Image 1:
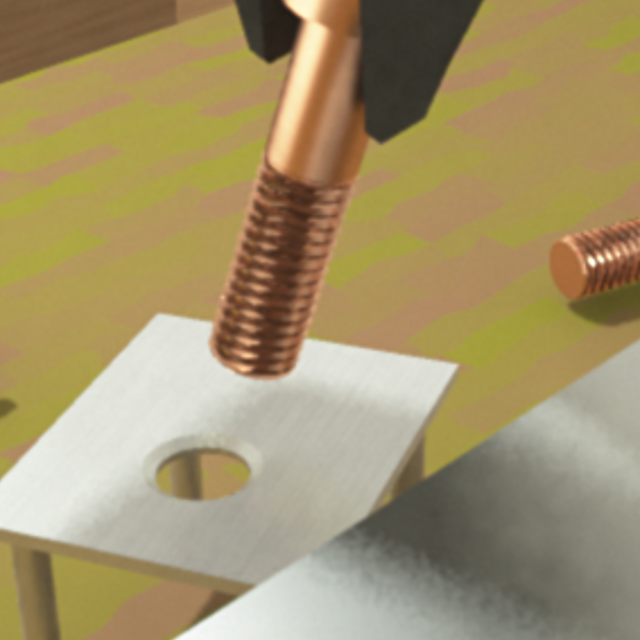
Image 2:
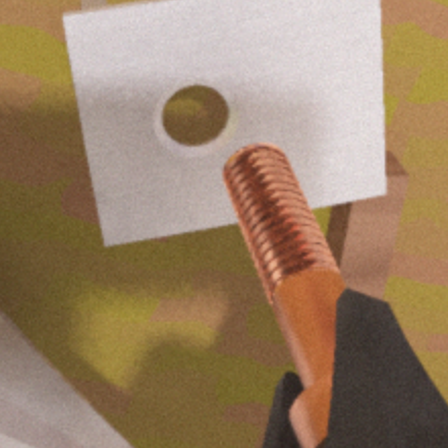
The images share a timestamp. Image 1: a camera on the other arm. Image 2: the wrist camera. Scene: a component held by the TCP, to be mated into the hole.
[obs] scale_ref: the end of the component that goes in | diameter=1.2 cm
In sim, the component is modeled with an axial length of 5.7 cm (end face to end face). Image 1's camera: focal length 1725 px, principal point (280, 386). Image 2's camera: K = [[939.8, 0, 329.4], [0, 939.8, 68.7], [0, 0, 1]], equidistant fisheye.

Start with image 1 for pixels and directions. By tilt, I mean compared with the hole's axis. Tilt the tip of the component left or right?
Right
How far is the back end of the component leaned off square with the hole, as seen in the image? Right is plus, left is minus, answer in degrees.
16°
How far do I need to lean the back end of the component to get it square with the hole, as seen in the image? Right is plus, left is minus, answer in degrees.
-16°
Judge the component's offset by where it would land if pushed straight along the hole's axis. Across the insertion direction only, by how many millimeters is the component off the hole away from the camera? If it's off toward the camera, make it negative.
+5.0 mm
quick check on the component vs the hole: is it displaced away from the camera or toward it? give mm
away from the camera, 5.0 mm
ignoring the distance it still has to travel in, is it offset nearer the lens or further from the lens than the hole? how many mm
further from the lens, 5.0 mm
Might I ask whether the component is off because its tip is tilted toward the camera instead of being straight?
No
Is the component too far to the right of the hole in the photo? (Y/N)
Y
